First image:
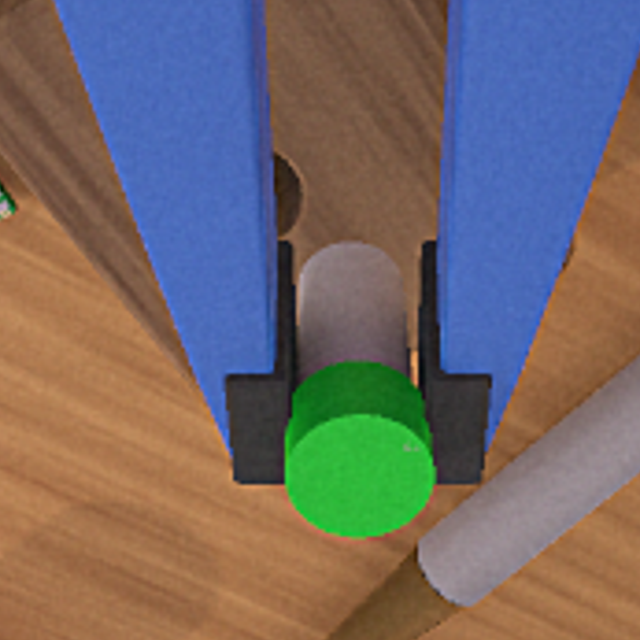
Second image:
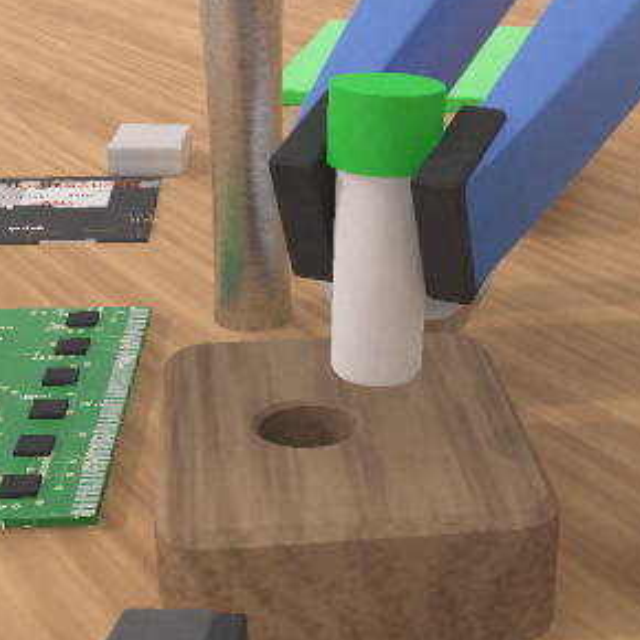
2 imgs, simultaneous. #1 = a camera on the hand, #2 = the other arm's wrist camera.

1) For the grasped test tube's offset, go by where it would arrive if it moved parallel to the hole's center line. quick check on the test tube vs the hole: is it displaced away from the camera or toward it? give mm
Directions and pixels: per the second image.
toward the camera, 9.8 mm

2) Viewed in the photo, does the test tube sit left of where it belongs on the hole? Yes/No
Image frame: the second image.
No

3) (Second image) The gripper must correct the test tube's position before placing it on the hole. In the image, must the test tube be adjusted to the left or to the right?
To the left

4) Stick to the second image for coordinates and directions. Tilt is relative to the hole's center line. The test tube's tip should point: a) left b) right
b
